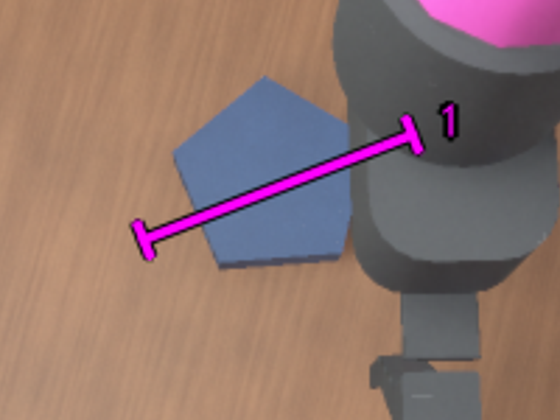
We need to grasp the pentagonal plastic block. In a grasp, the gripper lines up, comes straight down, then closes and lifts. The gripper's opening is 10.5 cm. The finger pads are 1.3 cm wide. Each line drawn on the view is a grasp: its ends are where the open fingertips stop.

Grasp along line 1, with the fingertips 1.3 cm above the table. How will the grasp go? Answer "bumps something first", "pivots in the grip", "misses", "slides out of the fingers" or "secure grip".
secure grip
